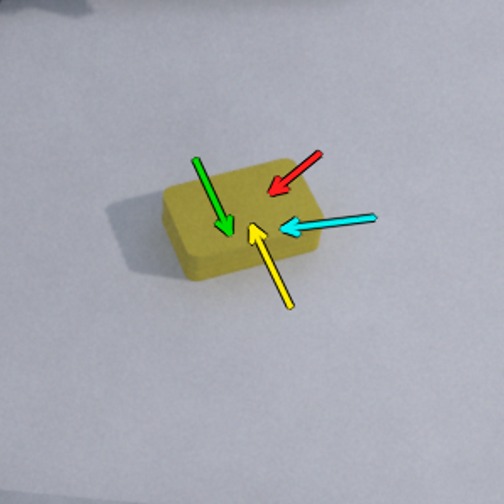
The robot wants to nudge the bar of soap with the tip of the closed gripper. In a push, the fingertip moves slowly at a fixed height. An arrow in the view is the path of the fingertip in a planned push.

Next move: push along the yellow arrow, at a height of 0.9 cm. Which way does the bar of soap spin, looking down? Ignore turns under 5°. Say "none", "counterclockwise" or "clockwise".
counterclockwise
